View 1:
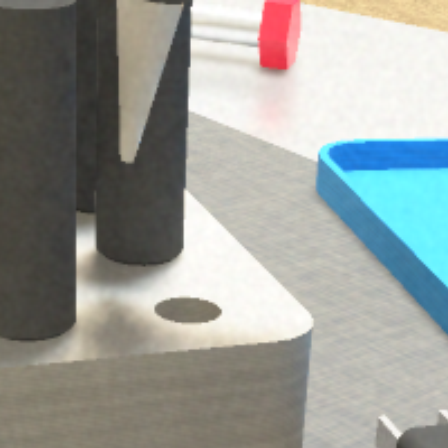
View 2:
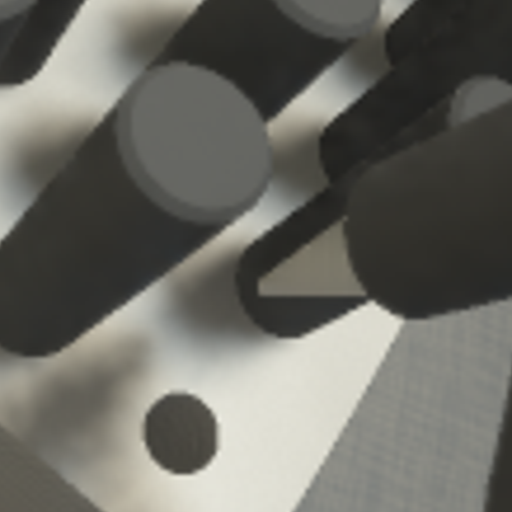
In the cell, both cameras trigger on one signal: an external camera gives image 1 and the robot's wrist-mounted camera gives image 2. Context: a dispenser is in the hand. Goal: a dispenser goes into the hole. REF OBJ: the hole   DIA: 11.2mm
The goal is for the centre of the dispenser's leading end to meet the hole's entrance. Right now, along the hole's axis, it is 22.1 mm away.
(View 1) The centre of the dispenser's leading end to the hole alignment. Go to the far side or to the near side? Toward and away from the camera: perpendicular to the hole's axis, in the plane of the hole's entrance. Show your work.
View 1: tip at [127, 159], hole at [188, 310]
View 2: tip at [265, 286], hole at [181, 433]
Let g be the gap along the axis, d the offset away from view 1's camera, and s the offset to the right in view 1
s ≈ -10.6 mm
In view 1 it looks 23.5 mm out along the axis: 0.92 g + 0.39 d + 0.01 s = 23.5
In view 2 it looks 15.3 mm out along the axis: 0.46 g + 0.87 d + 0.19 s = 15.3
Solving: g = 22.2 mm, d = 8.2 mm
Answer: Near side
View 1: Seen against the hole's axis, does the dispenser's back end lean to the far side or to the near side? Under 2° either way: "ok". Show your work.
If it were straight, the dispenser would be seen about 73° from end-on
It's seen about 68° from end-on
Its back end leans 73 - 68 = 5° to the near side, so its tip points to the far side
Answer: Near side
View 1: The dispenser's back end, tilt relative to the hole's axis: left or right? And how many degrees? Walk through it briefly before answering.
Tip at [127, 159]
20 mm back along its center line: [144, 37]
If it were straight, that would be at [129, 32]
The difference has a component of 15.6 px right
At about 6.53 px/mm, that's 15.6 / 6.53 = 2.4 mm
Its back end leans asin(2.4 / 20) = 7° that way, so its tip points left
Answer: Right, 7°
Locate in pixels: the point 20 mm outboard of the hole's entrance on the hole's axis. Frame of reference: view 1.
[192, 192]
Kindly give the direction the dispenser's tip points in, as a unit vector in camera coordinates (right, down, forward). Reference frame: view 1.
[-0.20, 0.80, 0.56]
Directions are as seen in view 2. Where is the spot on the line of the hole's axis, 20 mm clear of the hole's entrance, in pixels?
[255, 402]
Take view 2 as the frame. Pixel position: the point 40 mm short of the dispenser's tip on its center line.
[486, 210]
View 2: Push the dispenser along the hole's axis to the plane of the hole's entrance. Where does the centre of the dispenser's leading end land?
[185, 335]
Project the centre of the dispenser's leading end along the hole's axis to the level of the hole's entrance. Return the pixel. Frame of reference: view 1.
[124, 288]
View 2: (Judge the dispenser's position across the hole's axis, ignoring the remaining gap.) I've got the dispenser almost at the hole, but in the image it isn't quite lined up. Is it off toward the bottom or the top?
top
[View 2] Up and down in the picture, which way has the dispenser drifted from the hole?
Up
